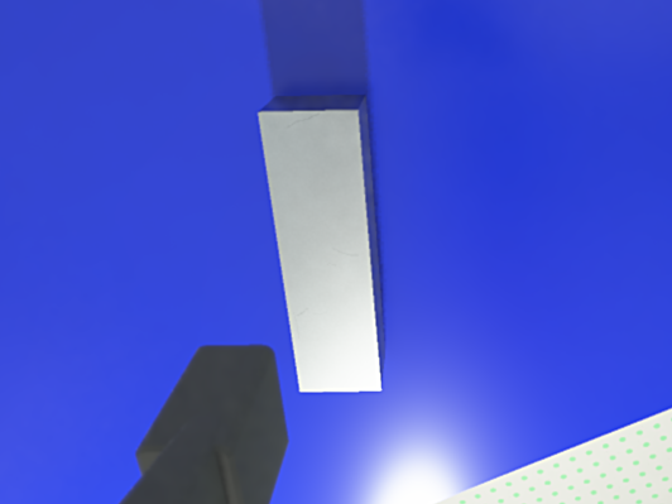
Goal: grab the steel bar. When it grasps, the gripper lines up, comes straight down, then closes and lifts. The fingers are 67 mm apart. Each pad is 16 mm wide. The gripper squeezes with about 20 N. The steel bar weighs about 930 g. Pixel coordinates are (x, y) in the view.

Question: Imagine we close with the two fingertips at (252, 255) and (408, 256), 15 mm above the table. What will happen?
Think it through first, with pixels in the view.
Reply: Way in: clear.
The fingers overlap it by 9 mm from their tips.
Width at the pads: 37 mm
Once gripped, the pads press on it head-on.
Weight: about 930 g
Center of mass: (331, 252), 1 mm horizontally from the middle of where it's gripped
The pads can hold that.
Answer: It's held firmly, and lifts cleanly.
